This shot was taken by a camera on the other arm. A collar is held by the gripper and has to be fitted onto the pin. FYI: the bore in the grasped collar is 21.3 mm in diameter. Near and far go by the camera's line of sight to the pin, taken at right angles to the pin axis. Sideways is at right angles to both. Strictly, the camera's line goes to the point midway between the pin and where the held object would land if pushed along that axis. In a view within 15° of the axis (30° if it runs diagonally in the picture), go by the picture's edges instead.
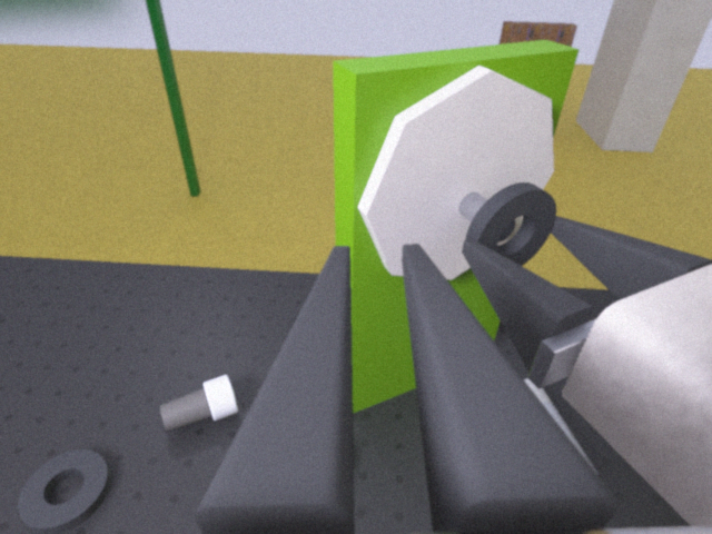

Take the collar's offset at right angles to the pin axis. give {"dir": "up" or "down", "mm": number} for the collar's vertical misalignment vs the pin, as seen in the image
{"dir": "up", "mm": 1.4}

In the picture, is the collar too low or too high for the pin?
It's too high in the picture.

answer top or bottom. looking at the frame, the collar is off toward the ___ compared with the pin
top
